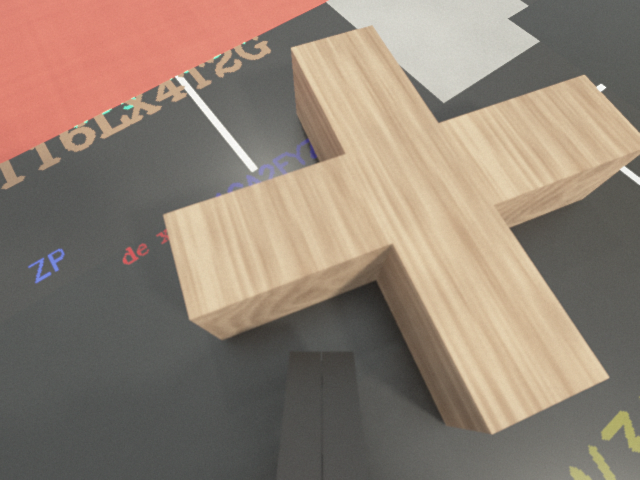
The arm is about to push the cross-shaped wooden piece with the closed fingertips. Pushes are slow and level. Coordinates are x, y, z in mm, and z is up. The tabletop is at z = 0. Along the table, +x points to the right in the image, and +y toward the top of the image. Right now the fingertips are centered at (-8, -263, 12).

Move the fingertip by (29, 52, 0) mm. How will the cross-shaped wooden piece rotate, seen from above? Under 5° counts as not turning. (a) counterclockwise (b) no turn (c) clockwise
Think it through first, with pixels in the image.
The push goes from (321, 370) to (418, 182).
In the image, it goes mostly up.
The center of mass is at (405, 205).
The push's line passes through the center of mass.
Pushing up, through the center of mass, slides it with almost no turn.
Answer: b
